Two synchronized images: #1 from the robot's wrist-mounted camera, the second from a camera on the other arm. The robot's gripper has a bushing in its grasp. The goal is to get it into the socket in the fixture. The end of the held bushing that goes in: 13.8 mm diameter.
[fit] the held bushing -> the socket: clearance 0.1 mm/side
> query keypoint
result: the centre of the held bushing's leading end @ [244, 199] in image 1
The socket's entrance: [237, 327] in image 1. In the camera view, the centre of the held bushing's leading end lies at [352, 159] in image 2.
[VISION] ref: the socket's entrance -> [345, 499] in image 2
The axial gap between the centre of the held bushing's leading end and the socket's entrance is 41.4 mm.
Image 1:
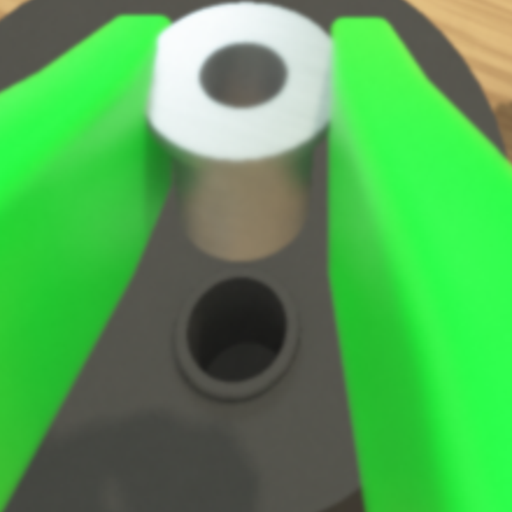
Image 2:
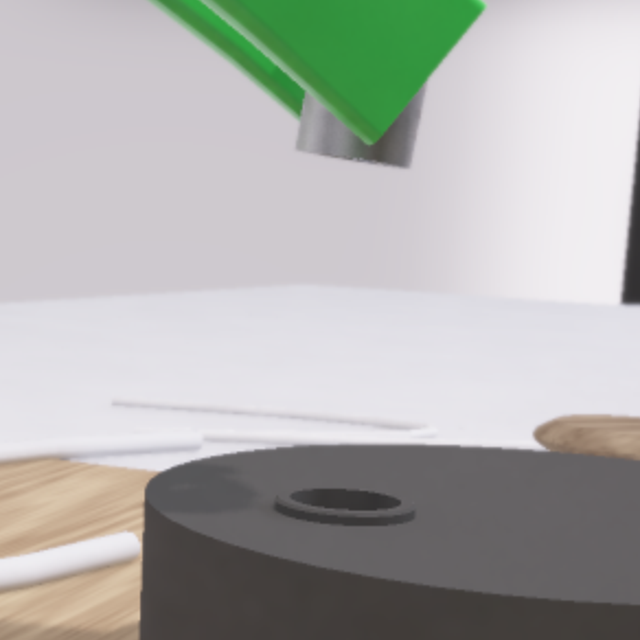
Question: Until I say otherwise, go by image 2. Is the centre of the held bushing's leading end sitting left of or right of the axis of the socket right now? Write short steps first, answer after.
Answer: Lower end at [352, 159], socket at [345, 499]
Gap along the axis ≈ 41.4 mm
Pushed straight in, it lands at [330, 503]
Its miss has a component of 14.6 px left
Scale that way ≈ 8.07 px/mm
Offset = 14.6 / 8.07 = 1.8 mm
=> Left
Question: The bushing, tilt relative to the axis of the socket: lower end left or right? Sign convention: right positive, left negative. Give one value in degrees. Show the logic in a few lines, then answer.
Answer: Lower end at [352, 159]
10 mm back along its center line: [369, 72]
If it were straight, that would be at [358, 71]
The difference has a component of 11.1 px right
At about 8.64 px/mm, that's 11.1 / 8.64 = 1.3 mm
Its rear end leans asin(1.3 / 10) = 7° that way, so its lower end points left
=> -7
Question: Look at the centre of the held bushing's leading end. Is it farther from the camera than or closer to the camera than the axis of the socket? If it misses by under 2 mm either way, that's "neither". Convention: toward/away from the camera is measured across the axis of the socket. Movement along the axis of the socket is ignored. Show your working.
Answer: Image 2: lower end at [352, 159], socket at [345, 499]
Image 1: lower end at [244, 199], socket at [237, 327]
Let g be the gap along the axis, d the offset away from image 2's camera, and s the offset to the right in image 2
s ≈ -1.8 mm
In image 2 it looks 40.1 mm out along the axis: 0.98 g + 0.19 d = 40.1
In image 1 it looks 2.4 mm across the axis (right is positive): -0.93 d + 0.37 s = 2.4
Solving: g = 41.6 mm, d = -3.3 mm
=> Closer
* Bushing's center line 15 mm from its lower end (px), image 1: [243, 103]
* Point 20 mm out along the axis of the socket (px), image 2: [355, 339]
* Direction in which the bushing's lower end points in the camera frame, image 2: [-0.17, 0.96, 0.23]
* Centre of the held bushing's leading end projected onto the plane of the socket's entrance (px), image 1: [257, 345]
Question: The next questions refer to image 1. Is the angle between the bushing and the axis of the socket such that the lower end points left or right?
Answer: Left
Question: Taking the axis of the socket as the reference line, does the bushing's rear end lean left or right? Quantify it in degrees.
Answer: Right, 3°
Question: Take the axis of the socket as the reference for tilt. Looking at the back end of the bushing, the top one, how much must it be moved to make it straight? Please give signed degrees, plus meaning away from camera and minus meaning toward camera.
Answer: -7°
